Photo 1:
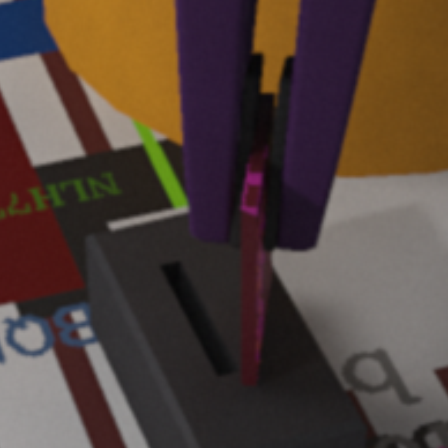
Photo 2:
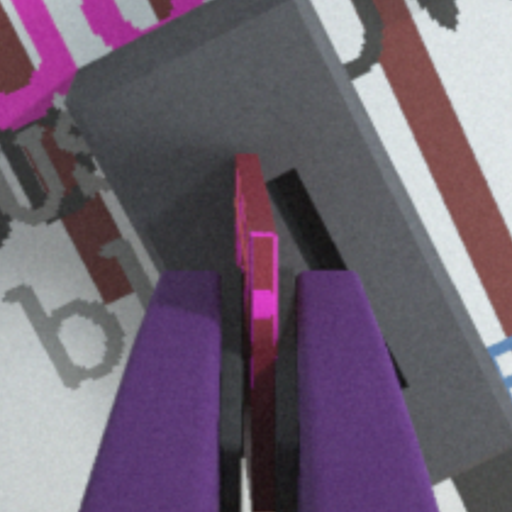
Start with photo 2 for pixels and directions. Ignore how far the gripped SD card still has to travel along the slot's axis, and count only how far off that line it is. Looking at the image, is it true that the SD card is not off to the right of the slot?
Yes
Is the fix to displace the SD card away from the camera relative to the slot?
Yes
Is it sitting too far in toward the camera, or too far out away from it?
Too far in toward the camera
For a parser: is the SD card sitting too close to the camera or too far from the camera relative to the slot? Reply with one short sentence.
It is too close to the camera.
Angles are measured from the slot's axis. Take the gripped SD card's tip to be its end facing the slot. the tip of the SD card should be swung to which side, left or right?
right
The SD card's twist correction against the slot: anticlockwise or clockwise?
The twist correction is anticlockwise.
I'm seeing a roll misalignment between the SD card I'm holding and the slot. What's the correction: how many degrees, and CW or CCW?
27° CCW
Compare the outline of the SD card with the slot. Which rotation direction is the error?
Clockwise
